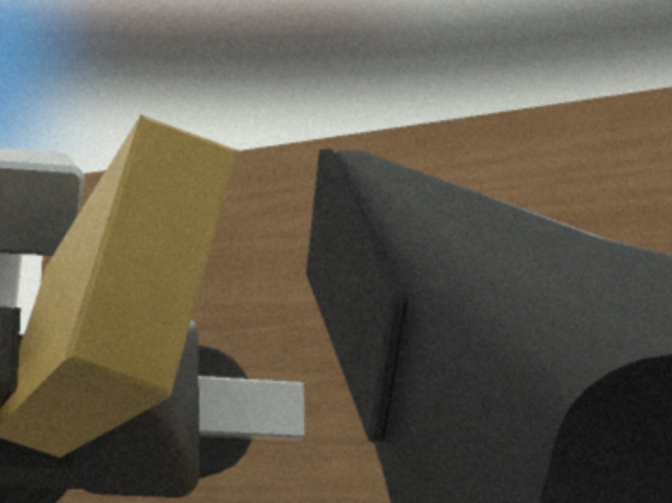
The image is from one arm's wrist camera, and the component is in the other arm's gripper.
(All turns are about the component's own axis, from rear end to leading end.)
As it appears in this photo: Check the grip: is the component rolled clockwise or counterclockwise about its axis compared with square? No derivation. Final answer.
clockwise

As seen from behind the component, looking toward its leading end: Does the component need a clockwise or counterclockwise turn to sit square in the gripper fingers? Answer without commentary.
clockwise

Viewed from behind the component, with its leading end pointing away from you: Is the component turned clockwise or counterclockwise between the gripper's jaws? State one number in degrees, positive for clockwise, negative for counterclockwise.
-15

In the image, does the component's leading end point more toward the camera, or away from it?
toward
